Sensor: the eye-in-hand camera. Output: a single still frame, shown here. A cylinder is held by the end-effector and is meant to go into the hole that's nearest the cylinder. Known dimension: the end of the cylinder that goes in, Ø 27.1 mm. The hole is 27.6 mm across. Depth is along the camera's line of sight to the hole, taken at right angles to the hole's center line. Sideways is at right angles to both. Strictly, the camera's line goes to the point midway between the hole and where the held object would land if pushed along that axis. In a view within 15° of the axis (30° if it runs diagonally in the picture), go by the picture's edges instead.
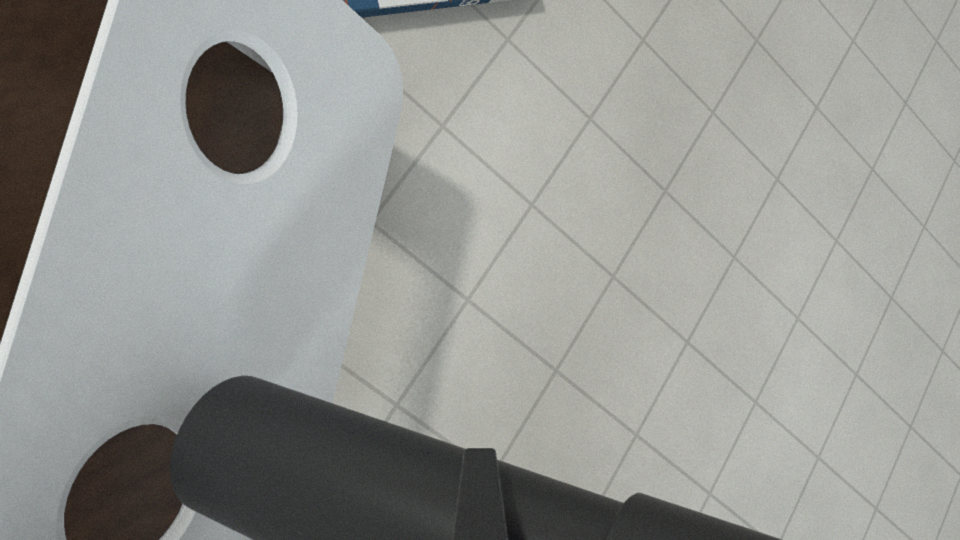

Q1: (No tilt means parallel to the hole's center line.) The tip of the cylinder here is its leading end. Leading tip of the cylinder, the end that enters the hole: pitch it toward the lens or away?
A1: Away
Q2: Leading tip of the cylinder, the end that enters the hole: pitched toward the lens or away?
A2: Toward the lens
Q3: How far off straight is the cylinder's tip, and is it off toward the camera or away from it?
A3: 2°, toward the camera
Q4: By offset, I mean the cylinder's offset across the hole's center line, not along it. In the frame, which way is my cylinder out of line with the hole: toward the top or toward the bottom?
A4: top
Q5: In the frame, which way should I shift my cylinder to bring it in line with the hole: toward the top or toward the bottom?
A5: bottom
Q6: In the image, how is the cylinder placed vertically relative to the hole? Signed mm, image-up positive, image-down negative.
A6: +15 mm
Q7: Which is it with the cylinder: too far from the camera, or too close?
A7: Too far from the camera, 4 mm.
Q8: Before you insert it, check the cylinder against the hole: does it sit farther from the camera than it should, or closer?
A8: Farther
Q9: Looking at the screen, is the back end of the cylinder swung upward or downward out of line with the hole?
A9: downward
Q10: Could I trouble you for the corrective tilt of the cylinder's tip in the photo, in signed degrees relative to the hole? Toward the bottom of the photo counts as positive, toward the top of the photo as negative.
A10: +3°
